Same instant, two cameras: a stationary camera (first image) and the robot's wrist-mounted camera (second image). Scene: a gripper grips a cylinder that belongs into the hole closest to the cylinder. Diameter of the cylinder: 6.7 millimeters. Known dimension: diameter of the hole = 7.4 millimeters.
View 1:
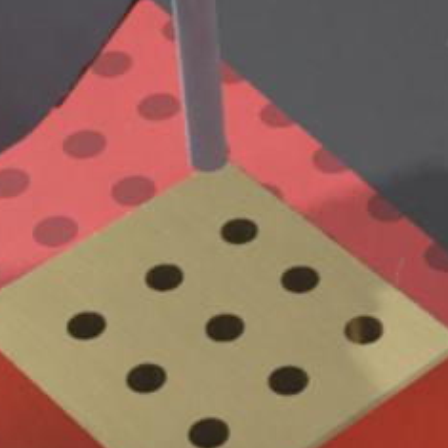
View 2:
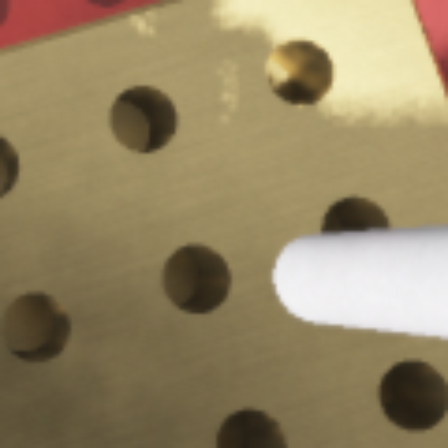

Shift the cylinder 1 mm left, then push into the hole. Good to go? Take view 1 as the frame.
Yes. It's already straight, so go ahead.
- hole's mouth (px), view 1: [224, 327]
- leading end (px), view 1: [208, 158]
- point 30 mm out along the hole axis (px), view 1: [209, 208]
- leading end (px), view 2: [318, 278]
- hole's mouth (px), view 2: [196, 279]
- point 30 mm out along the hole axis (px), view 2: [277, 286]
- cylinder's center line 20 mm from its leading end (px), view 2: [433, 280]
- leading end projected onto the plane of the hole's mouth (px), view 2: [195, 270]
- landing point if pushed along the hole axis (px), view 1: [229, 326]
